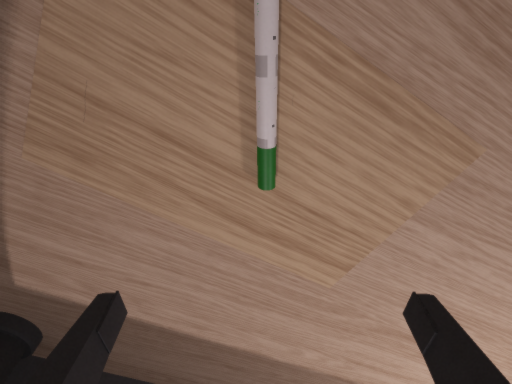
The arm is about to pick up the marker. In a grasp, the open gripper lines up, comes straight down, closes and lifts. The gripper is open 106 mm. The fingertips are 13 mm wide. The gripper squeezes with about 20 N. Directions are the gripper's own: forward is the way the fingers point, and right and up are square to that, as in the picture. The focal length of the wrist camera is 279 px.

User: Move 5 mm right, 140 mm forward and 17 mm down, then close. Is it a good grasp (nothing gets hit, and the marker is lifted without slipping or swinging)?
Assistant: No

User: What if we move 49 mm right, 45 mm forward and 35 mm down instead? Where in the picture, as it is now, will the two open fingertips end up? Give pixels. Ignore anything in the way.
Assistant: (254, 271) and (438, 271)

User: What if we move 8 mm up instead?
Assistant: (117, 287) and (414, 287)

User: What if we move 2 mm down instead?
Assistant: (124, 304) and (405, 305)

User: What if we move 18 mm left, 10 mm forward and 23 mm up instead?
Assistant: (67, 236) and (362, 237)

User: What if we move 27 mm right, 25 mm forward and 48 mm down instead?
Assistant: (214, 316) and (409, 316)

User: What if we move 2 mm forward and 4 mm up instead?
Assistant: (122, 290) and (408, 290)

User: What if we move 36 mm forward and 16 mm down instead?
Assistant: (160, 259) and (366, 259)

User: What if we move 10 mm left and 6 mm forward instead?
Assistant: (105, 289) and (374, 289)
